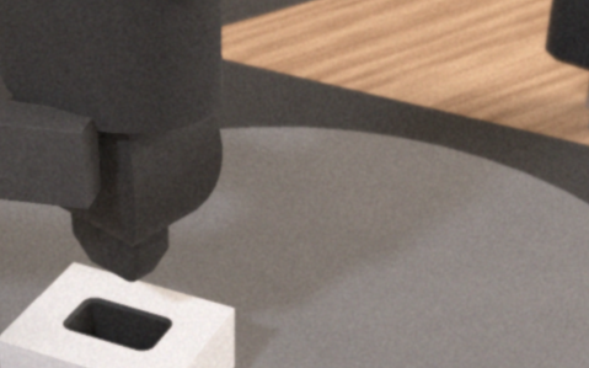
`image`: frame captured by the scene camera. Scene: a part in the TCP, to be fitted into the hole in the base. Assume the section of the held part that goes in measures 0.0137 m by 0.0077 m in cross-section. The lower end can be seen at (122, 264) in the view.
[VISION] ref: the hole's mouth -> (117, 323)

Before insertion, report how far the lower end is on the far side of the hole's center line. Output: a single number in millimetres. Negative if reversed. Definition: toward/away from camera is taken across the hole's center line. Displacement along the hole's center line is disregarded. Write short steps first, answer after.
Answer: Lower end at (122, 264), hole at (117, 323)
Gap along the axis ≈ 9.7 mm
Pushed straight in, it lands at (125, 316)
Its miss has a component of 6.3 px farther from the camera
Scale that way ≈ 3.98 px/mm
Offset = 6.3 / 3.98 = 1.6 mm
Final answer: 1.6
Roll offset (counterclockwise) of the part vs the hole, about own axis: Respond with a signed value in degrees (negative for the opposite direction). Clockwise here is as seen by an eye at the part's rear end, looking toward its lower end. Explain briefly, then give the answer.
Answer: Across its lower end, its midline runs from (109, 271) to (134, 257)
Matched to the hole, that would run from (113, 273) to (130, 255)
So it's rolled about 17° clockwise
Final answer: -17
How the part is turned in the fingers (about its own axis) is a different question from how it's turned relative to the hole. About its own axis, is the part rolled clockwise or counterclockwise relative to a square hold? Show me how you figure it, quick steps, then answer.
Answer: Across its lower end, its midline runs from (109, 271) to (134, 257)
Square in the fingers, that would run from (116, 273) to (127, 254)
So it's rolled about 27° clockwise
Final answer: Clockwise
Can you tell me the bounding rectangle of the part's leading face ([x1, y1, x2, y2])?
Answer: [87, 245, 156, 284]
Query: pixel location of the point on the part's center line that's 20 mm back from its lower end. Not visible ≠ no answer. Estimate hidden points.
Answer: (115, 145)
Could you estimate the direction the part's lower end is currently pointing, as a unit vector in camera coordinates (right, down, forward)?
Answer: [-0.06, 0.79, 0.62]
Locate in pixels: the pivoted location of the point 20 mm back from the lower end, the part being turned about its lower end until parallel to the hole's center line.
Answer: (115, 145)
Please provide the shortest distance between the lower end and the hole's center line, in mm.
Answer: 2.0
